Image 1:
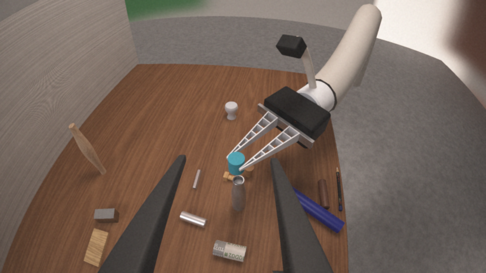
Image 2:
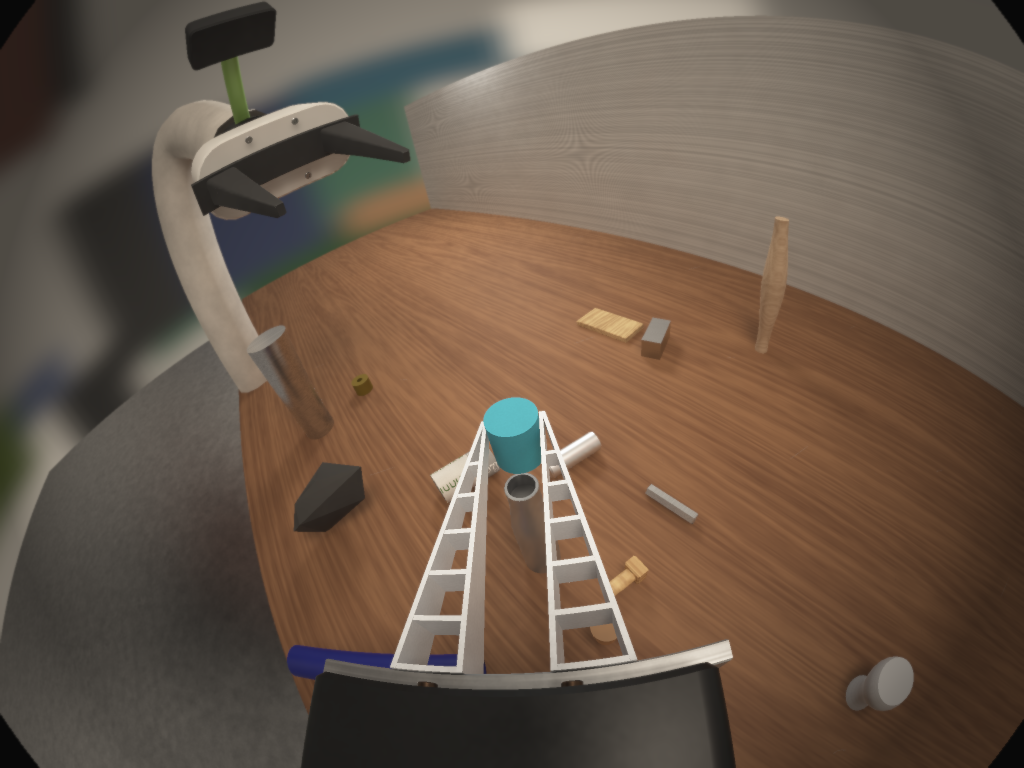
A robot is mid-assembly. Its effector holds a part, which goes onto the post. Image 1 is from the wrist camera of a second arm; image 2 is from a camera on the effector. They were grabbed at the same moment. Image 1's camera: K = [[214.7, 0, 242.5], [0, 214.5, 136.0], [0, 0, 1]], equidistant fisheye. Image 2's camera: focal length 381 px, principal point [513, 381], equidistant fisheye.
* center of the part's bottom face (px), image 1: [236, 168]
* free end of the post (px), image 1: [238, 179]
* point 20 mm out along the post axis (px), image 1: [238, 172]
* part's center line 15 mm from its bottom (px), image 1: [236, 162]
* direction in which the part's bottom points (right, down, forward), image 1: [-0.01, 0.69, 0.72]
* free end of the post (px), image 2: [521, 486]
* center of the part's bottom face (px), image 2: [520, 454]
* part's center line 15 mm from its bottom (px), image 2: [514, 431]
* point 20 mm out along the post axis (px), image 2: [514, 461]
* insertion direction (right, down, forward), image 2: [0.18, 0.76, 0.62]
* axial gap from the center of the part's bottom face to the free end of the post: 25 mm
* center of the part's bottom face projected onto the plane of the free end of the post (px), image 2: [528, 485]
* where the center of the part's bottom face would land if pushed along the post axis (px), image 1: [236, 178]
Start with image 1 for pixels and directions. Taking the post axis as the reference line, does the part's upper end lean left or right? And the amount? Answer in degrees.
0.0 deg
